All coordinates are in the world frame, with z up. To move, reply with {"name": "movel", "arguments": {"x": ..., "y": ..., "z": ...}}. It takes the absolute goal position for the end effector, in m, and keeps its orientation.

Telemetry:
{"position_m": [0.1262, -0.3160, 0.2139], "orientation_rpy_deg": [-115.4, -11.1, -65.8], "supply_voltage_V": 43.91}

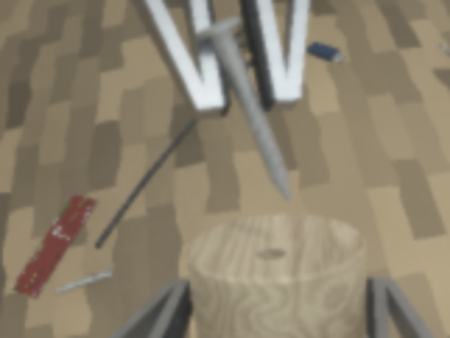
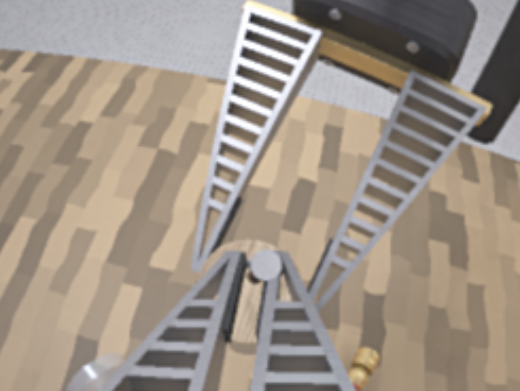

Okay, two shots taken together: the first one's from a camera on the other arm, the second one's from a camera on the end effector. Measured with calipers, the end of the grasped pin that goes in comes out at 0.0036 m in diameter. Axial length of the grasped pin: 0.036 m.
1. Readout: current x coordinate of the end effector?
0.1262

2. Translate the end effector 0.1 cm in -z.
{"name": "movel", "arguments": {"x": 0.1262, "y": -0.3160, "z": 0.2129}}
